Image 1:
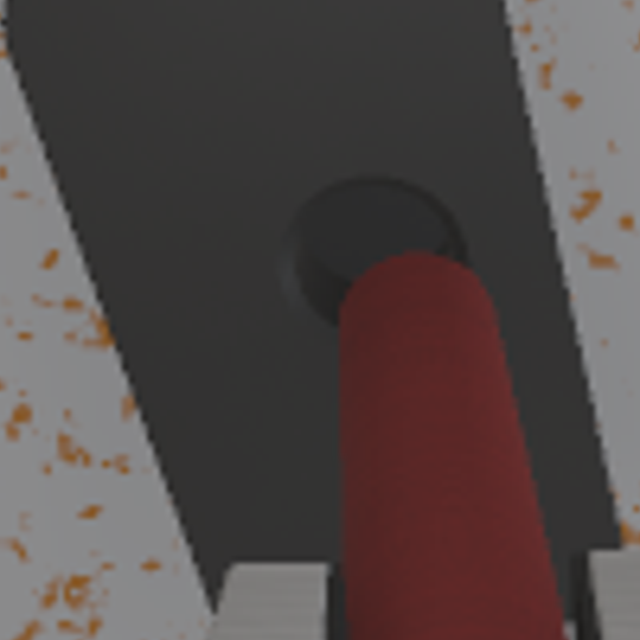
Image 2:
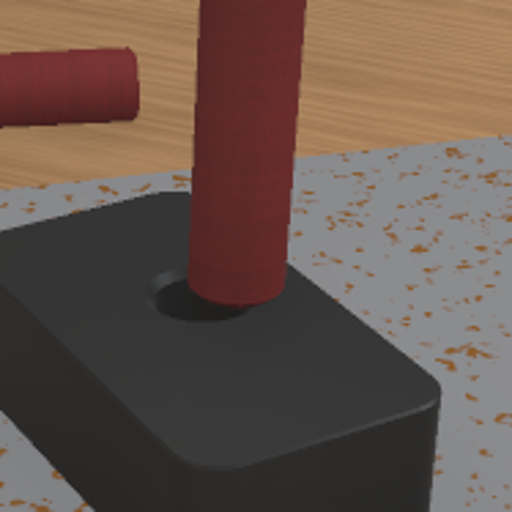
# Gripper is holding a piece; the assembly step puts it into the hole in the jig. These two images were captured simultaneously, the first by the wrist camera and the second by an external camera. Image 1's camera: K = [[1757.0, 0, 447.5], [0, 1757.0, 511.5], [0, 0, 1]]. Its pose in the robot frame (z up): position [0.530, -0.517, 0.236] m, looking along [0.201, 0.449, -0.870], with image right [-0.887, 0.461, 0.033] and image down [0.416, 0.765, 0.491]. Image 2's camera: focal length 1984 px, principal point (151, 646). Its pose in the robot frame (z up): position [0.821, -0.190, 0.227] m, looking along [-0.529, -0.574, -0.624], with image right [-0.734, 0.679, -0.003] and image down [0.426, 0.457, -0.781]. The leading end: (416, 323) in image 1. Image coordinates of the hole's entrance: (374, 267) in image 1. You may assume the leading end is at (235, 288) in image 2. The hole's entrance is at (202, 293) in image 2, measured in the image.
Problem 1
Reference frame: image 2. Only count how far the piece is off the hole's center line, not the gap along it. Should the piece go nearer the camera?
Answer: No
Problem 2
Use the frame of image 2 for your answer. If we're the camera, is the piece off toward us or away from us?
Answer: toward us
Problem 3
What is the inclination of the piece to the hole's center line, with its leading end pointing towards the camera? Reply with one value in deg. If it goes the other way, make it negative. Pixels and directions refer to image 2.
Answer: 1
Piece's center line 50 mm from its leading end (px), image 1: (441, 522)
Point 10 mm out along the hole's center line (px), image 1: (373, 298)
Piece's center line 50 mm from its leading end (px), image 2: (250, 44)
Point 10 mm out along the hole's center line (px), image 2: (203, 248)
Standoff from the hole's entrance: 4 mm
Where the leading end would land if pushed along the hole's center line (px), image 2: (235, 304)
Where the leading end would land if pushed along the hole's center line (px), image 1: (415, 311)
